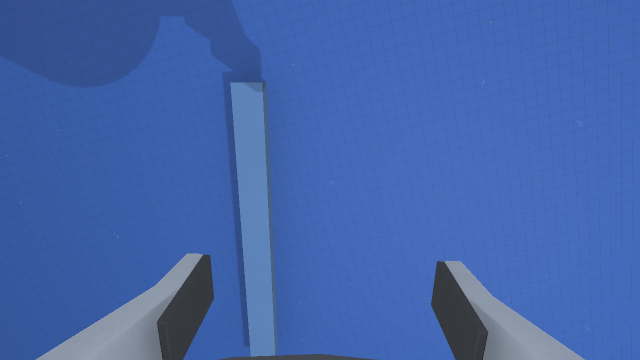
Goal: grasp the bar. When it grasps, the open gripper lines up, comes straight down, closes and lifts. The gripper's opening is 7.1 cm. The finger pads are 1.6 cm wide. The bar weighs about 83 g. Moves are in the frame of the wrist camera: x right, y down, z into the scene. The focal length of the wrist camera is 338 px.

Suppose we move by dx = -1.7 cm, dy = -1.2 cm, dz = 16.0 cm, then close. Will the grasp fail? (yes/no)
yes

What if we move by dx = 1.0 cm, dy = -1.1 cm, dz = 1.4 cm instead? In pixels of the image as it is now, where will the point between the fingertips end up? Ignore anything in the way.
[350, 237]

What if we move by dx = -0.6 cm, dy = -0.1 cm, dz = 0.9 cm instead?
[306, 269]

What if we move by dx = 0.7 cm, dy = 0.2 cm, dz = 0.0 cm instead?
[343, 286]

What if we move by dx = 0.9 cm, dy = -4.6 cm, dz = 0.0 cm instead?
[350, 136]
